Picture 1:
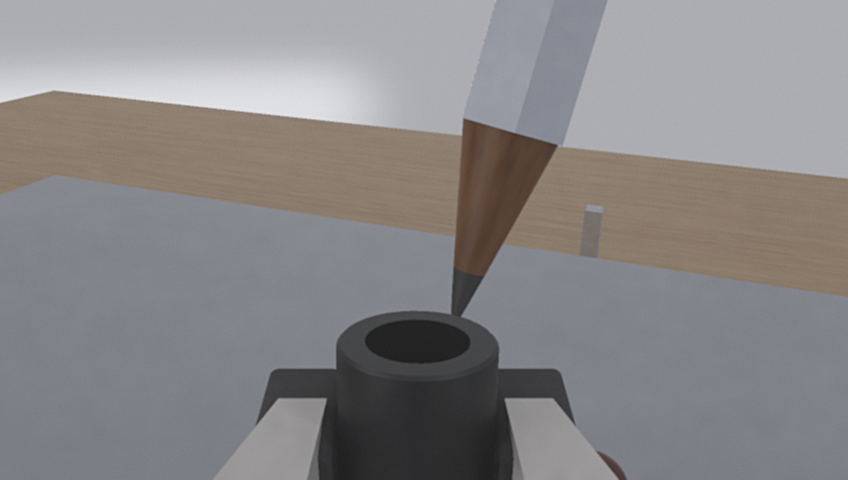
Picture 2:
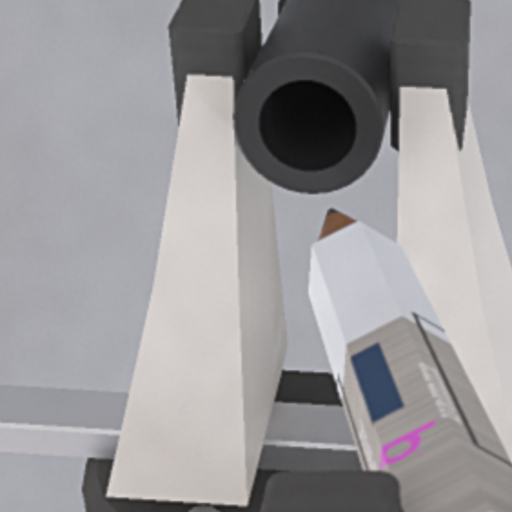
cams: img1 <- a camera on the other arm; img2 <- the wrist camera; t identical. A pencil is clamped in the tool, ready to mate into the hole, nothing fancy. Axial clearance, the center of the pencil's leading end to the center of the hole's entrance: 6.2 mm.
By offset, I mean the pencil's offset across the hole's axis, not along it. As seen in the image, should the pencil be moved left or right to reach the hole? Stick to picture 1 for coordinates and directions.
Left
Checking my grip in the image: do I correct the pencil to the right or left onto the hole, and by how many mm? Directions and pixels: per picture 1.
Left, 3.8 mm
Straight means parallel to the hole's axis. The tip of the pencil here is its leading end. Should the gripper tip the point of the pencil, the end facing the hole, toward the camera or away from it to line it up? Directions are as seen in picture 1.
Away from it
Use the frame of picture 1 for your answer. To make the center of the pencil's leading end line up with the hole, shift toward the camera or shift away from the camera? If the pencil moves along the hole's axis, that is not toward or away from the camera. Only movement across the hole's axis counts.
Away
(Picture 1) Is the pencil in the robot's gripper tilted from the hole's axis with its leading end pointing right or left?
Left
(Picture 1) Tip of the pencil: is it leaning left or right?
Left.
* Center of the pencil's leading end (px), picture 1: [456, 314]
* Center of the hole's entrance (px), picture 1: [417, 340]
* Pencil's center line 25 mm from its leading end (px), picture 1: [533, 55]
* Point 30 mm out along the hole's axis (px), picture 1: [422, 53]
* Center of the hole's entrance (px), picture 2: [307, 126]
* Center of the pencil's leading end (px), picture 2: [331, 212]
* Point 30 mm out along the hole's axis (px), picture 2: [263, 242]
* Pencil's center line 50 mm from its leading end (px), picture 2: [412, 411]
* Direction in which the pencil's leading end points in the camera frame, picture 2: [-0.22, -0.34, 0.92]
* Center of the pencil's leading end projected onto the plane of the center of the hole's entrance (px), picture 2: [338, 189]
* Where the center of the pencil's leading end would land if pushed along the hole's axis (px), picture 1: [454, 374]
